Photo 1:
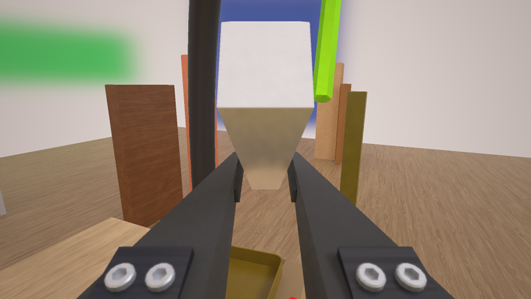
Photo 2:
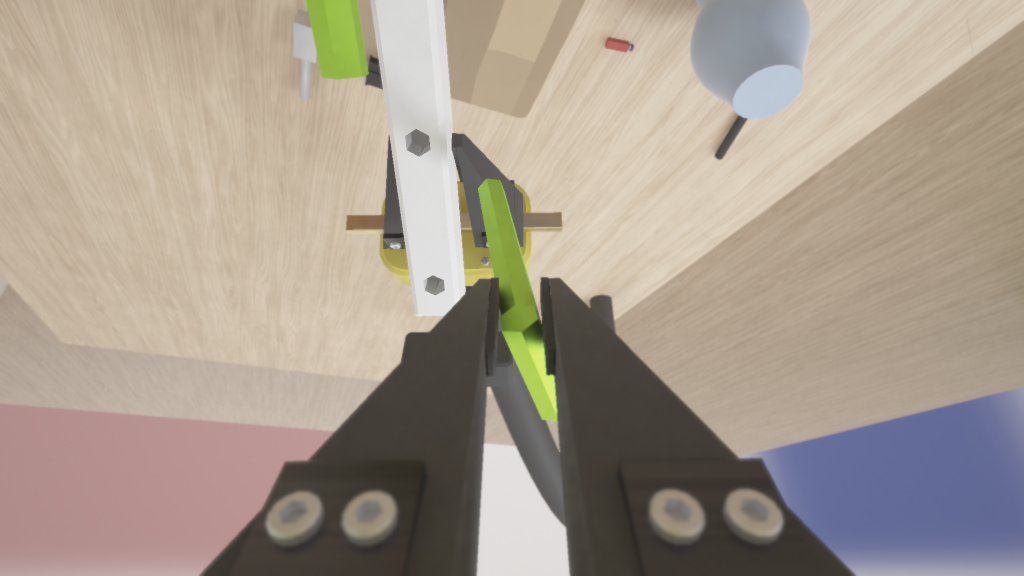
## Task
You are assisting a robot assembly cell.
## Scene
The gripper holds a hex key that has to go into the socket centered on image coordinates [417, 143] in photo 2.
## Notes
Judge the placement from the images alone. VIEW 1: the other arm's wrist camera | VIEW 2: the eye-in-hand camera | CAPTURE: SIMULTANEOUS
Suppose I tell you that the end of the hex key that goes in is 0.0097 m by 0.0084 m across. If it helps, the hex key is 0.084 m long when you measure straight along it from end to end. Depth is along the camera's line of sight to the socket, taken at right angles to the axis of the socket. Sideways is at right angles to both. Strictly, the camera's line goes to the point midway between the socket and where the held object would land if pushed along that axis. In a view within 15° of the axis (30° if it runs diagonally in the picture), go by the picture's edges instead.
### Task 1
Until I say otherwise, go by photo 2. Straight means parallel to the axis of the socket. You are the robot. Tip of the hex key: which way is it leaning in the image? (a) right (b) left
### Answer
b
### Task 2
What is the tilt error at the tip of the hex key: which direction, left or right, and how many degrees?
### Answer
Left, 9°
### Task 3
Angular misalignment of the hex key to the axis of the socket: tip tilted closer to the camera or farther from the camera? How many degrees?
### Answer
1° closer
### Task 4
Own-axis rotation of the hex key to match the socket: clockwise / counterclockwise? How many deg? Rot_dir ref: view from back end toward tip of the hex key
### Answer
17° clockwise
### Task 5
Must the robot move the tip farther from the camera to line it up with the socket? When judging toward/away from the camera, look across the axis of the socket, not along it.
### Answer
no
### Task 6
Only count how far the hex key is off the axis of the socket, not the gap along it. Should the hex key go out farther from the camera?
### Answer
No
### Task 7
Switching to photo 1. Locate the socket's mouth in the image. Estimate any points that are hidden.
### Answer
(265, 128)
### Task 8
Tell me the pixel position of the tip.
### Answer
(321, 99)
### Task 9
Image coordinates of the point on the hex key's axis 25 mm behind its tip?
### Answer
(326, 51)
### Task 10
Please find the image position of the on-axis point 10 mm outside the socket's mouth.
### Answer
(265, 110)
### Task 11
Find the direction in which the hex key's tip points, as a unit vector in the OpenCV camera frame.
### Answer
[-0.14, 0.97, -0.19]
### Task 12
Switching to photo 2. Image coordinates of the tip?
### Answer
(491, 189)
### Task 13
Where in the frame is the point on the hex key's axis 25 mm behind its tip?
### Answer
(498, 222)
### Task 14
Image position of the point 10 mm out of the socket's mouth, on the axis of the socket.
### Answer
(412, 150)
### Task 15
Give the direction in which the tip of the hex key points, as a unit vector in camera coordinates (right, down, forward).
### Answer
[-0.13, -0.58, 0.81]
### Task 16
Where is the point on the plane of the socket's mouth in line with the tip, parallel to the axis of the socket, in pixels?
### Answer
(492, 181)
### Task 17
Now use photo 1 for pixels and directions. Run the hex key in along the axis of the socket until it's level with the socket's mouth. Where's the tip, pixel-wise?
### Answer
(322, 117)
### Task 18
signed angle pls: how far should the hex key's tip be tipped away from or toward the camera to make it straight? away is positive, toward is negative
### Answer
-4°
